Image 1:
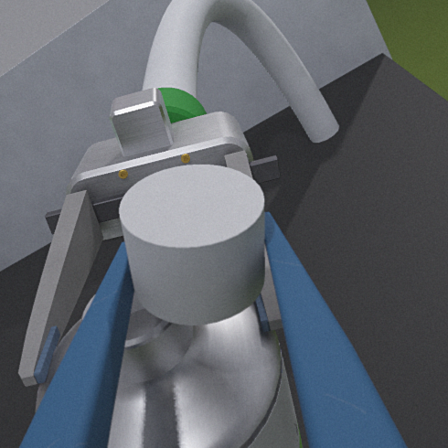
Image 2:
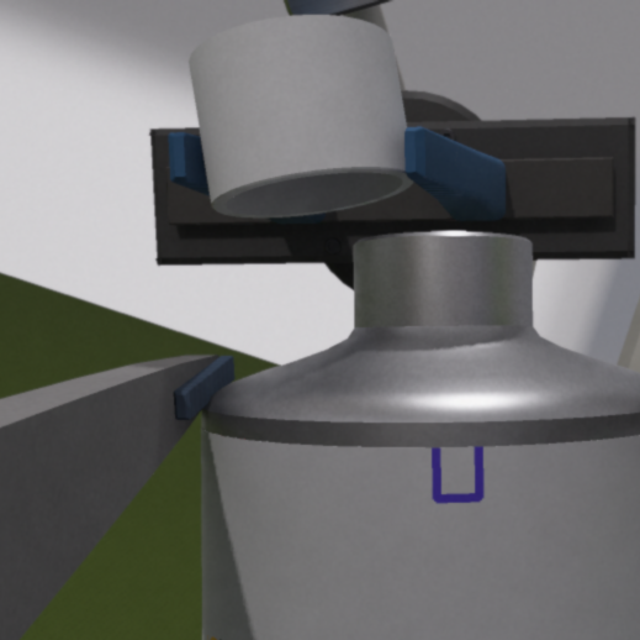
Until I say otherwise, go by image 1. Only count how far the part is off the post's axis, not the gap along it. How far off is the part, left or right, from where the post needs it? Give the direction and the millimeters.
20.4 mm right
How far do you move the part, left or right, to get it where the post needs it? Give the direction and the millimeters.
20.4 mm left
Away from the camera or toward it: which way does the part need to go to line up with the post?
away
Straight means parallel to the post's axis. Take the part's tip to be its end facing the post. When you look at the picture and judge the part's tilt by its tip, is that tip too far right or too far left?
The tip is too far left.
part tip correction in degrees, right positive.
9
